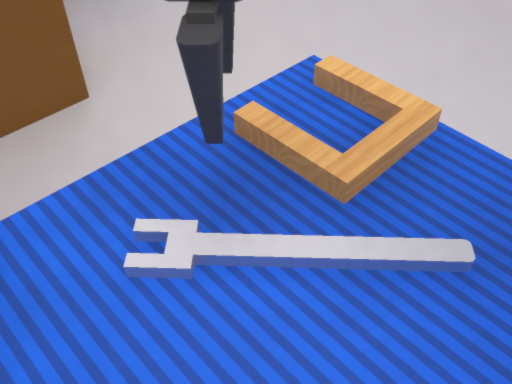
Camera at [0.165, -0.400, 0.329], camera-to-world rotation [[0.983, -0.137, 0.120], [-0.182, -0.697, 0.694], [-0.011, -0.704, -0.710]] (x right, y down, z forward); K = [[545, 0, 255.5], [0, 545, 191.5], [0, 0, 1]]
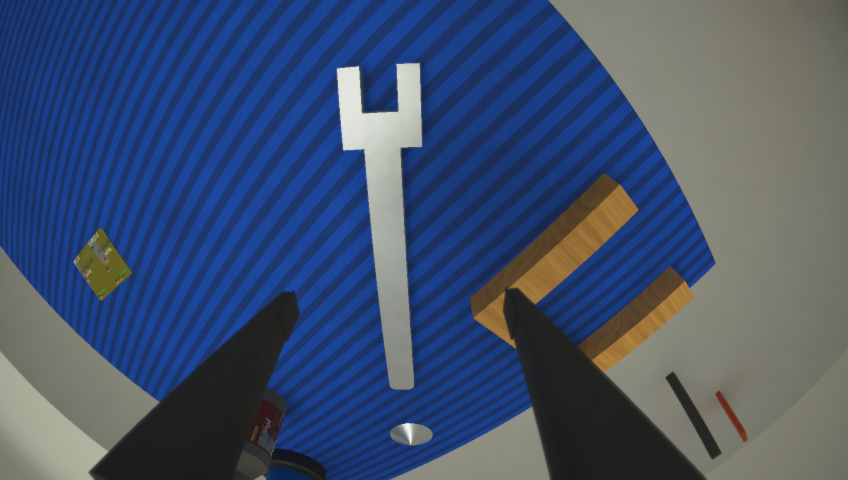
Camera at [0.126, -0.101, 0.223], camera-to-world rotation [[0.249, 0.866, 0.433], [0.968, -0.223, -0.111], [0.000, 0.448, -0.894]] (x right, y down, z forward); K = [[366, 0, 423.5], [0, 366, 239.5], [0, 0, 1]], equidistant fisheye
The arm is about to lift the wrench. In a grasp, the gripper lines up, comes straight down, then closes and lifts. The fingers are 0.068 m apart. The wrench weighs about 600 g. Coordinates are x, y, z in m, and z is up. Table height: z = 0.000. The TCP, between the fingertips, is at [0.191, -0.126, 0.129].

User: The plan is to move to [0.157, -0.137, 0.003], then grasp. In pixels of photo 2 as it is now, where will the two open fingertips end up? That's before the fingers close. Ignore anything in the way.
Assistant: [325, 138] and [435, 132]

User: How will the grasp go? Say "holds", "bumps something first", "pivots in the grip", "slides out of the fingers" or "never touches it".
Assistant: pivots in the grip

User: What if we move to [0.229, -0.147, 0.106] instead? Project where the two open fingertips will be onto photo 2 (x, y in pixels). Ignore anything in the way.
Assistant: [306, 345] and [458, 345]

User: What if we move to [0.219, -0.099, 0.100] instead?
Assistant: [402, 301] and [560, 295]

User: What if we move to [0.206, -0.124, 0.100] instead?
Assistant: [335, 288] and [500, 285]

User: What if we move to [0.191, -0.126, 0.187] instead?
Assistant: [233, 450] and [549, 458]
